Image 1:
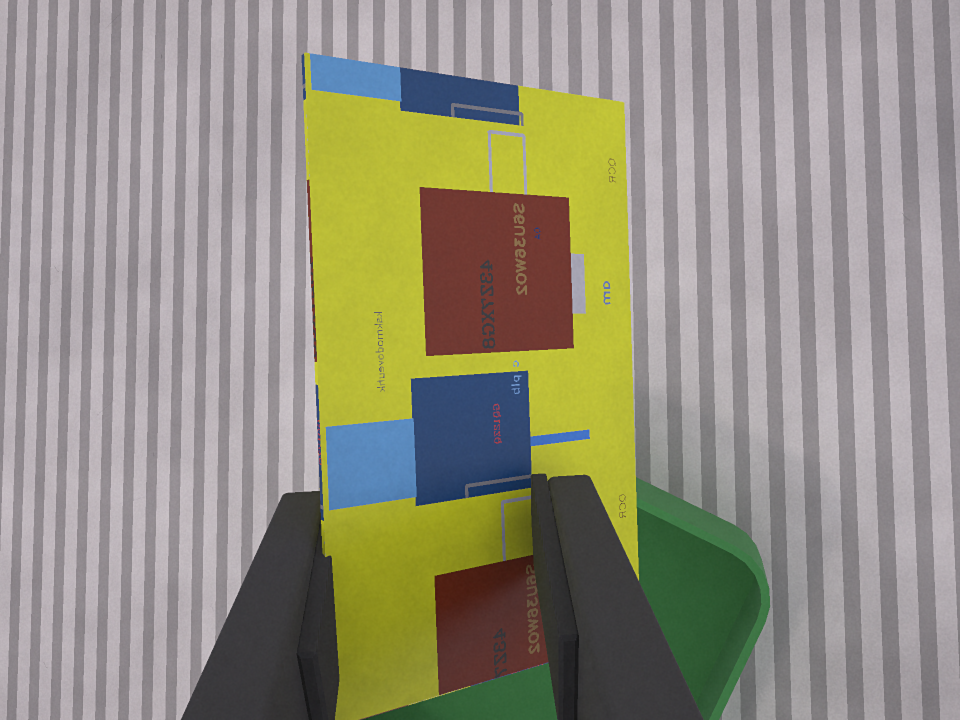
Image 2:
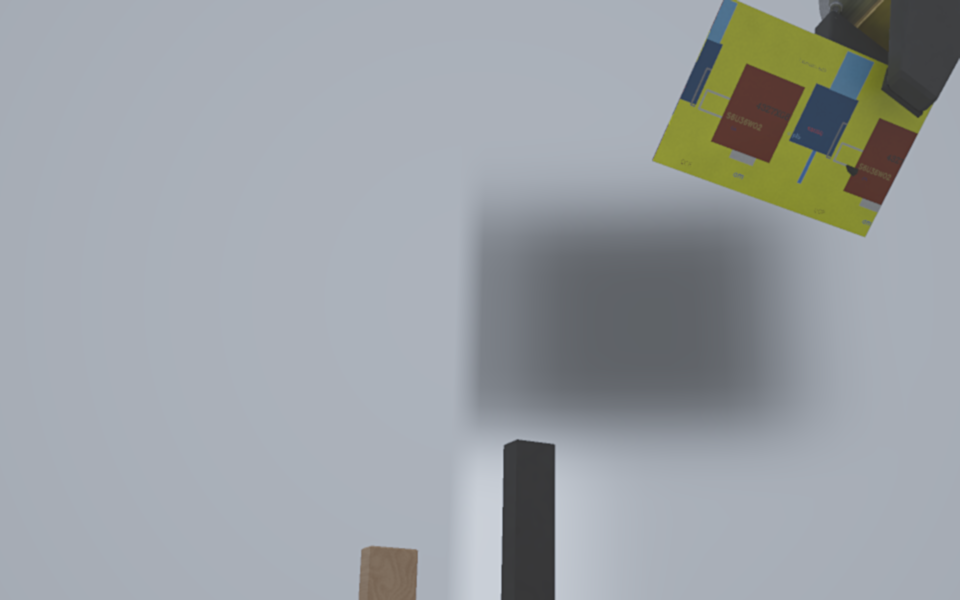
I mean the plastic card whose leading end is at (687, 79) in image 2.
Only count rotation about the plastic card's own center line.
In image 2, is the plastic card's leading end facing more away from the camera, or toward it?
toward

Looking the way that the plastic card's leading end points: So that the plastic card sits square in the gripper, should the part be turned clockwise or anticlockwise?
anticlockwise
